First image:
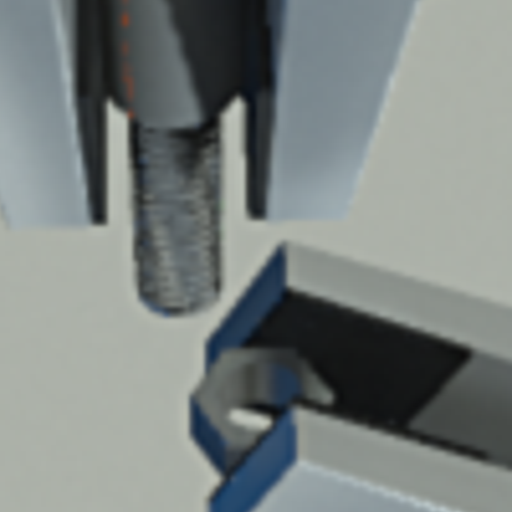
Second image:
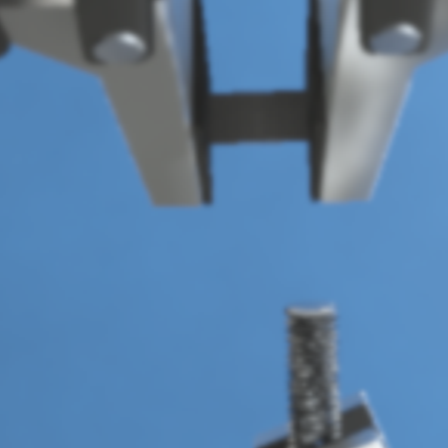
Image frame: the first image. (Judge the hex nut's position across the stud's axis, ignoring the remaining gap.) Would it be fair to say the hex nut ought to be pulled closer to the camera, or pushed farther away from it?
pulled

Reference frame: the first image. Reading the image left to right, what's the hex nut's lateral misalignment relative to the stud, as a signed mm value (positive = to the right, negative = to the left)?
+7.8 mm
